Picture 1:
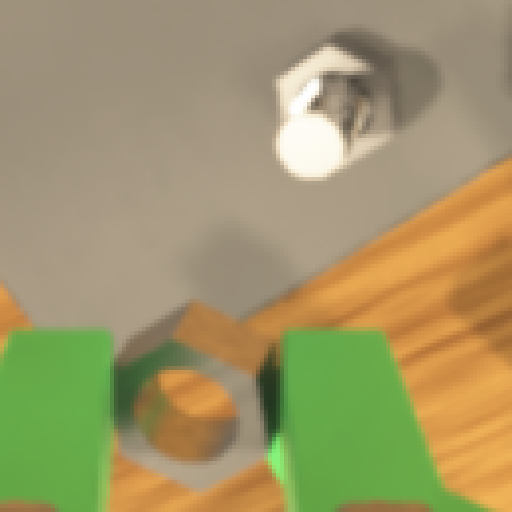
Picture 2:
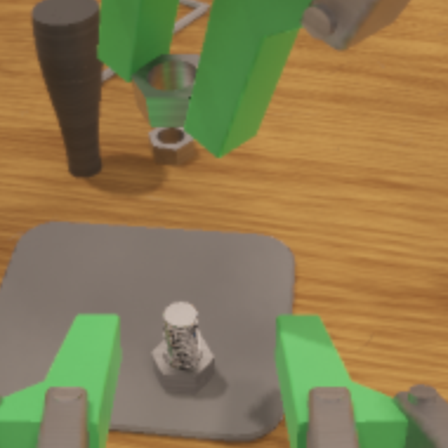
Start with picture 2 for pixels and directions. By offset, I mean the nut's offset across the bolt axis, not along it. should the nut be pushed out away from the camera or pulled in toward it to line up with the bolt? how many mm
pushed out away from the camera, 2.9 mm

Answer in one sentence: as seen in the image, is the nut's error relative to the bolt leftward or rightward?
Its error is rightward.

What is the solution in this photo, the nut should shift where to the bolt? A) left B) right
A

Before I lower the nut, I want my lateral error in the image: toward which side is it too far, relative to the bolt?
The right.
